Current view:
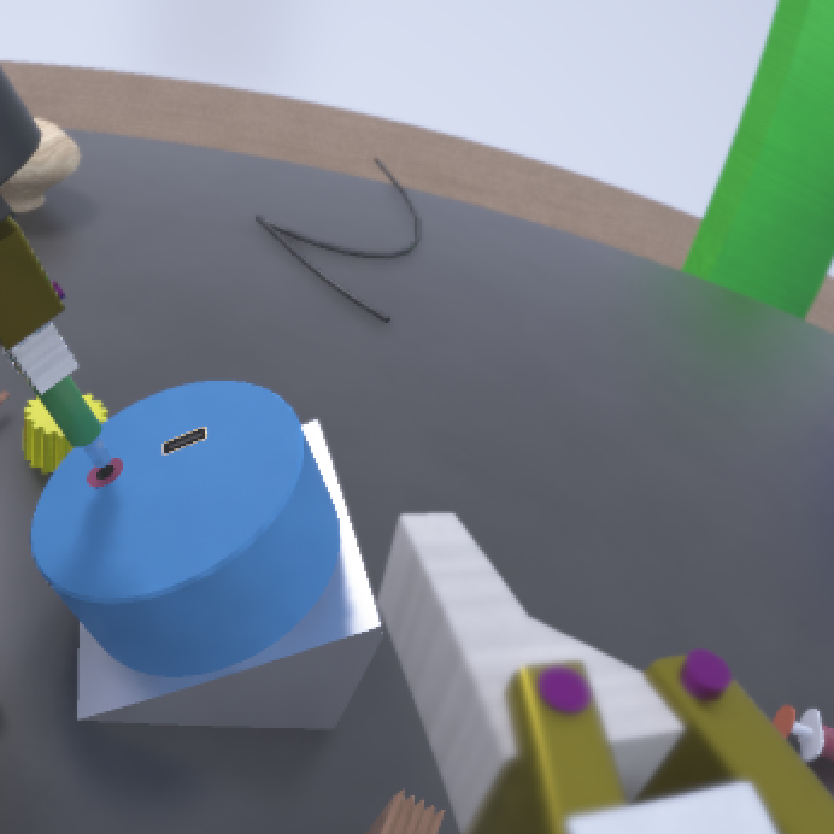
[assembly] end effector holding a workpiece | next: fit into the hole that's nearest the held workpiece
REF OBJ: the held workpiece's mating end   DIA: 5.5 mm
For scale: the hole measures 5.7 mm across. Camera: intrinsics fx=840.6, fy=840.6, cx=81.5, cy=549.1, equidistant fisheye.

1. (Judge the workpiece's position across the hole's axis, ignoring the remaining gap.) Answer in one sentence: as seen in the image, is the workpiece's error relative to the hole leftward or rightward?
Its error is rightward.

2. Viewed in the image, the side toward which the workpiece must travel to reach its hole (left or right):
Left
